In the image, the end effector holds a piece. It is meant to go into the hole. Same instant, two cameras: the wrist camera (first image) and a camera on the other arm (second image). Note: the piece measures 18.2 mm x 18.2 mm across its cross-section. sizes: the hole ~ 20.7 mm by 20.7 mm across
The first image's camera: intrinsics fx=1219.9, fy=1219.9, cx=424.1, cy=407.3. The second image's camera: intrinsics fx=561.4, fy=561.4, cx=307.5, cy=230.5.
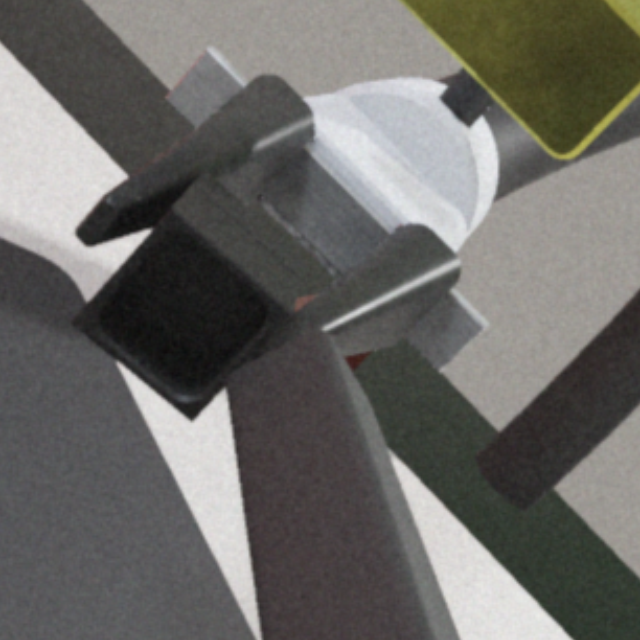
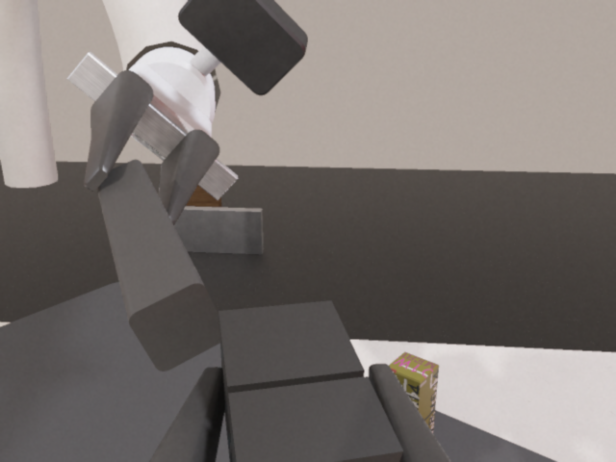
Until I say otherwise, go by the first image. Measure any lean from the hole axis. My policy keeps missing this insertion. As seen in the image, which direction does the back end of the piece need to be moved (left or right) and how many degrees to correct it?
Left, 10 degrees

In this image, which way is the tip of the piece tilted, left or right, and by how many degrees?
Left, 10 degrees

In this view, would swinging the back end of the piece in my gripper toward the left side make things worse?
No

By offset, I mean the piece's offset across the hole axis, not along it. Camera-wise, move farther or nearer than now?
Nearer

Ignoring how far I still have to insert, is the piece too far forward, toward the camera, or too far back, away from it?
It's too far back.

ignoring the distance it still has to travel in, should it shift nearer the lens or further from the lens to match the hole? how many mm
nearer the lens, 4.4 mm

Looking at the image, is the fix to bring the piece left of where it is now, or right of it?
The fix is to bring it left.

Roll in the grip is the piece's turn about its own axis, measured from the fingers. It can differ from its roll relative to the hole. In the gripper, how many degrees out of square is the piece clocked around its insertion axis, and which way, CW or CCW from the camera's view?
26° CCW

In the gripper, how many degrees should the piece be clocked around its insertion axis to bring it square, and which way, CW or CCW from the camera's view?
26° CW

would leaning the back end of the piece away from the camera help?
no

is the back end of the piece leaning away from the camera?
yes

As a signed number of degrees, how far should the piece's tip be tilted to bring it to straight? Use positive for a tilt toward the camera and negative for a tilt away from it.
-4°

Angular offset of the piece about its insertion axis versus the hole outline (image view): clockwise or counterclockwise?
clockwise

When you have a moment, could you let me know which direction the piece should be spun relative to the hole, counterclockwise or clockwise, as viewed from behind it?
Counterclockwise

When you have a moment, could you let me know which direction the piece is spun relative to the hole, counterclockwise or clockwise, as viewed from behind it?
Clockwise
